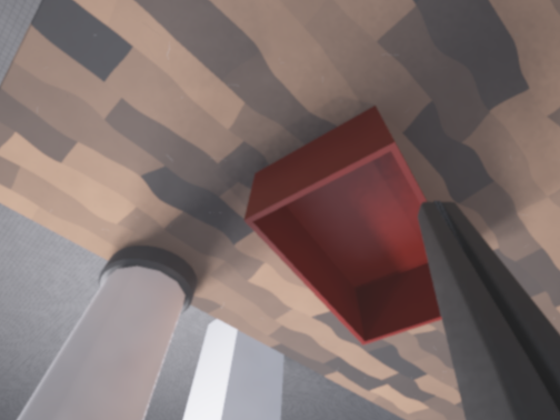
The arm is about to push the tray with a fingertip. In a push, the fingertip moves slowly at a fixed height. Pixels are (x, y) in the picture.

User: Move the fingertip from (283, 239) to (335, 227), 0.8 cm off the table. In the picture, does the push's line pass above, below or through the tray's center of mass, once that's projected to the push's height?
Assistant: Through it

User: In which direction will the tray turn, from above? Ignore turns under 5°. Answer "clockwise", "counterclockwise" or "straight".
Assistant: straight
